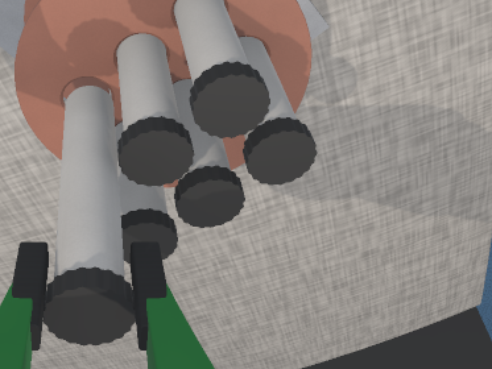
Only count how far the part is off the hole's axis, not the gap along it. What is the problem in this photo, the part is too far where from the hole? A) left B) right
B
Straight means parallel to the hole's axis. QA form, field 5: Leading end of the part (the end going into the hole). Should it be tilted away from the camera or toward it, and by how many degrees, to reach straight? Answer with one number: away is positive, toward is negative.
-7°
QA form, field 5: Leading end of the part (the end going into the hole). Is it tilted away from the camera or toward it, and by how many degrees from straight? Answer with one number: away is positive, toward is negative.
7°
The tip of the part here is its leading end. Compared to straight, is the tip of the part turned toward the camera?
No
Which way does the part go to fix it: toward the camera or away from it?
Away from the camera, 2.1 mm.
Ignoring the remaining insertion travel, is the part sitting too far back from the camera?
No.
